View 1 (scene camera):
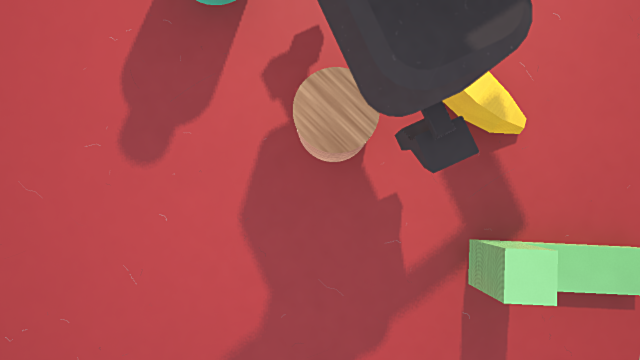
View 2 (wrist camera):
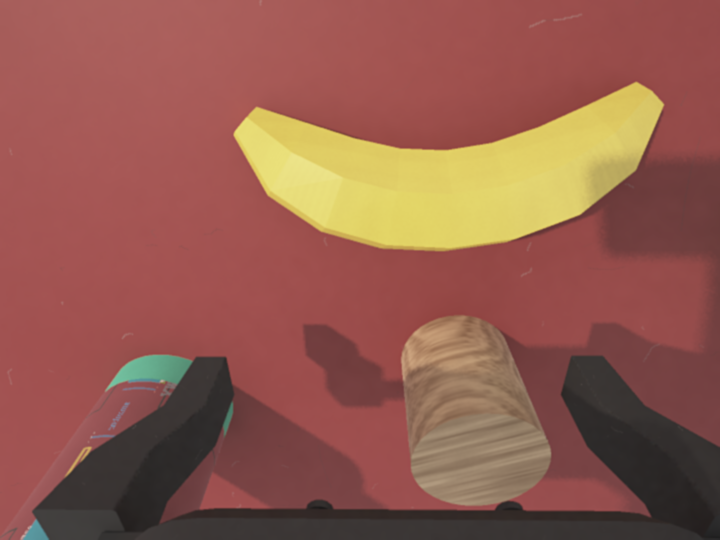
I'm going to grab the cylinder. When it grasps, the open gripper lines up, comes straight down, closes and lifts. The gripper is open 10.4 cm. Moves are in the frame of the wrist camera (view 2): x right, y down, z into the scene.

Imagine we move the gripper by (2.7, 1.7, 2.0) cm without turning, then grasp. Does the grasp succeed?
Yes.

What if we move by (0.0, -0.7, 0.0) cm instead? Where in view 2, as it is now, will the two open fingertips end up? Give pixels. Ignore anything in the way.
(230, 352) and (565, 352)

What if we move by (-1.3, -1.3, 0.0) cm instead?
(188, 335) and (522, 334)

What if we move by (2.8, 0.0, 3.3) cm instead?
(326, 356) and (599, 355)

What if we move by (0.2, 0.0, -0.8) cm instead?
(228, 383) and (585, 383)
